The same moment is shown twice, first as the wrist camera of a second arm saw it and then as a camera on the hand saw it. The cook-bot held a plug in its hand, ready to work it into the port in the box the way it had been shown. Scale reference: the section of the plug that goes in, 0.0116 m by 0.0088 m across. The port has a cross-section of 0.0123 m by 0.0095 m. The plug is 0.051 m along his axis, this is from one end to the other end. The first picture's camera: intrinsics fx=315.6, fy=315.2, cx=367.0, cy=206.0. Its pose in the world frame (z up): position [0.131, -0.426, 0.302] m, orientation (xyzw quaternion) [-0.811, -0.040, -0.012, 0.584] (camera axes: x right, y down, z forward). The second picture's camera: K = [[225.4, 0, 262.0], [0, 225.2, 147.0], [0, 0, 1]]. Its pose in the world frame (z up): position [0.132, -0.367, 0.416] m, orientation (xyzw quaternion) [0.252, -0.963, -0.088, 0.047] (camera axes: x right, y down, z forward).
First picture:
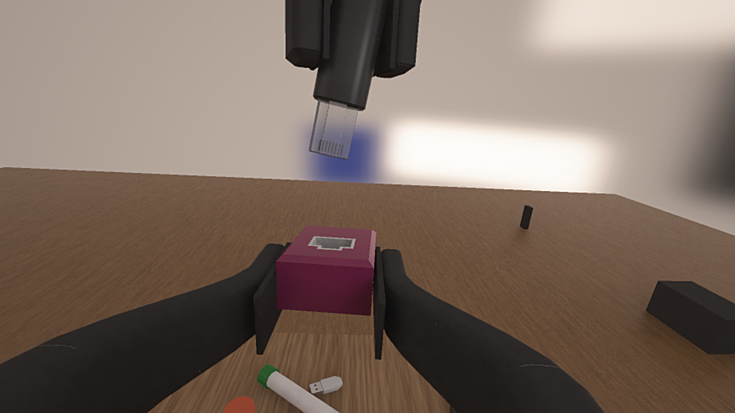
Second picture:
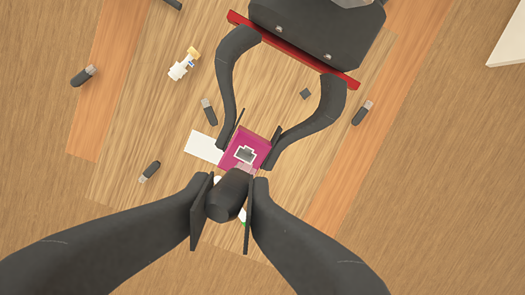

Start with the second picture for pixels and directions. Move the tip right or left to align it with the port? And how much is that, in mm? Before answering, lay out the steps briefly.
Tip at [246, 169], port at [245, 155]
Gap along the axis ≈ 28.2 mm
Pushed straight in, it lands at [248, 155]
Its miss has a component of 3.0 px right
Scale that way ≈ 1.39 px/mm
Offset = 3.0 / 1.39 = 2.2 mm
Answer: left, 2.2 mm
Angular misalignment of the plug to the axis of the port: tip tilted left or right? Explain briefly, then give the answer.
Tip at [246, 169]
50 mm back along its center line: [217, 213]
If it were straight, that would be at [238, 218]
The difference has a component of 22.4 px left
At about 2.6 px/mm, that's 22.4 / 2.6 = 8.6 mm
Its rear end leans asin(8.6 / 50) = 10° that way, so its tip points right
Answer: right
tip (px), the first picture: [328, 155]
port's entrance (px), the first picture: [332, 242]
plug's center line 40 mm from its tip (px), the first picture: [357, 13]
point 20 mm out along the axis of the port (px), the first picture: [334, 181]
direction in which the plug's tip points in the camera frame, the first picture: [-0.22, 0.96, 0.18]
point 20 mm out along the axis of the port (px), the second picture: [243, 165]
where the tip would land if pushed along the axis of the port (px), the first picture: [326, 243]
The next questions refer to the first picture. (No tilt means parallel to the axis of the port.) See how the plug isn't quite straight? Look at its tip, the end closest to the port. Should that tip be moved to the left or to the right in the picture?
Right
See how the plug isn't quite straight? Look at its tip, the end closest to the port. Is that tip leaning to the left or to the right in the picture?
Left
